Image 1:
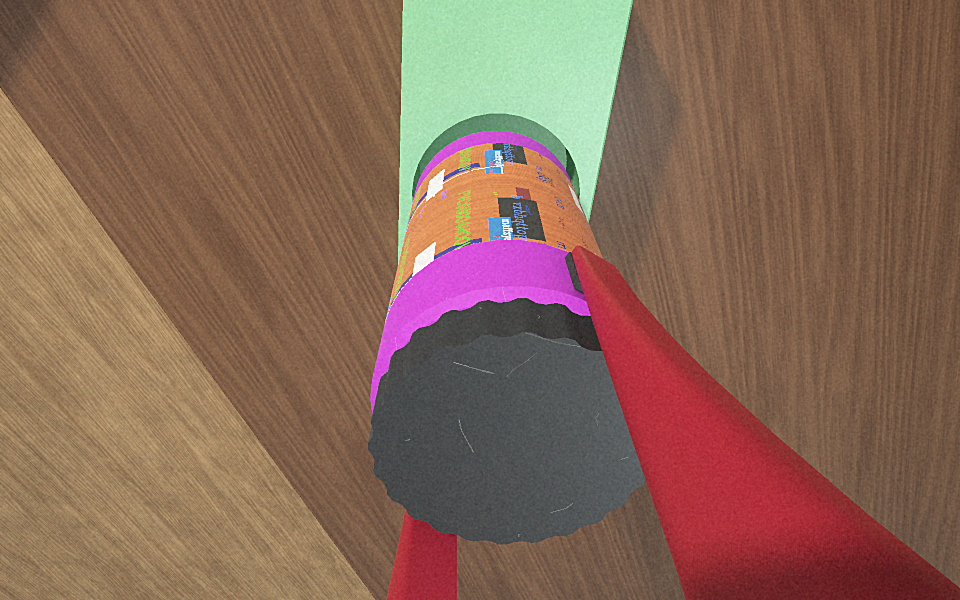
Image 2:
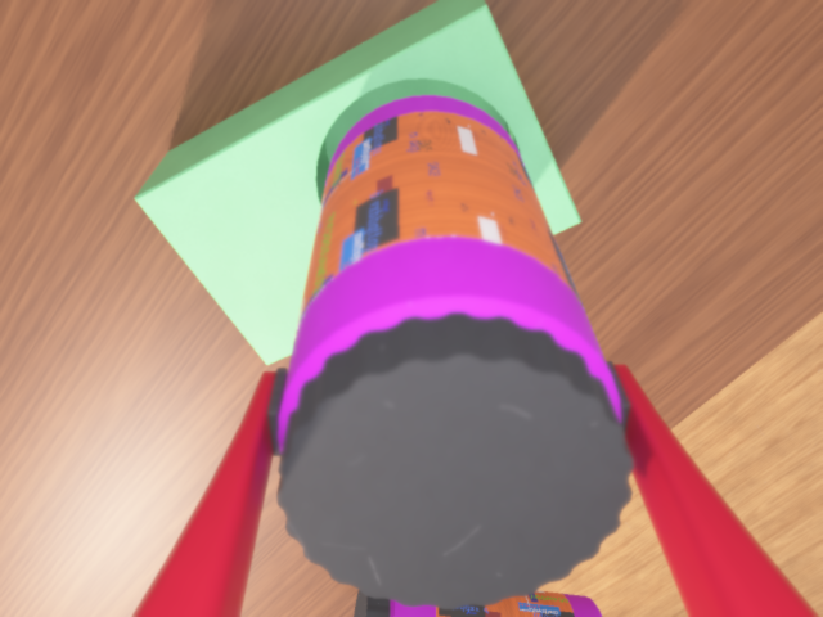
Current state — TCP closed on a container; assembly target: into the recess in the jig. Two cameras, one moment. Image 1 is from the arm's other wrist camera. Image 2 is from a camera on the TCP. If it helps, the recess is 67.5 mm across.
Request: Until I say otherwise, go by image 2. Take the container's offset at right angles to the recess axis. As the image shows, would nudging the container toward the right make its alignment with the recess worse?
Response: Yes
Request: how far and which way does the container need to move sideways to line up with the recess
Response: 2 mm left
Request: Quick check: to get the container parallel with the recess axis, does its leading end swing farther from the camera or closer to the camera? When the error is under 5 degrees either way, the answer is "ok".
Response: ok
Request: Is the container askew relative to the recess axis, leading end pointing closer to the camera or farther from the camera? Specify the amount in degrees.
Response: 0 degrees
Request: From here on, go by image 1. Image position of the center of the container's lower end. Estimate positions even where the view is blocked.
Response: [494, 209]
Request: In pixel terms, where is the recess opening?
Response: [496, 198]
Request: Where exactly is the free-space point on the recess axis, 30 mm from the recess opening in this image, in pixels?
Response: [498, 229]
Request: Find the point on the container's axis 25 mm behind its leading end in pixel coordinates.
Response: [496, 236]
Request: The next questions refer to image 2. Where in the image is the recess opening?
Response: [419, 183]
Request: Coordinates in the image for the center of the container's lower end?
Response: [426, 192]
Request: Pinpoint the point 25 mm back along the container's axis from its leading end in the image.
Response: [429, 226]
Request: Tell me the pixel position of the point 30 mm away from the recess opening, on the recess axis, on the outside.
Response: [422, 223]
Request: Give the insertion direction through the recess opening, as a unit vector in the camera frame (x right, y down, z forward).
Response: [-0.02, -0.54, 0.84]
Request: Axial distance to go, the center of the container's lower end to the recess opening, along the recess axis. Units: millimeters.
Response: 8 mm
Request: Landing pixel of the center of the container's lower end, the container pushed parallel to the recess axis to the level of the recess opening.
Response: [425, 182]
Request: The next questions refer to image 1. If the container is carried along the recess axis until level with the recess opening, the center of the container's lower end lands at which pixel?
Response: [493, 202]
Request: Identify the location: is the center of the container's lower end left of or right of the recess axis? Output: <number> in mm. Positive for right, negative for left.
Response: -1
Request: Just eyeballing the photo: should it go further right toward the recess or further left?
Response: It should go further right.
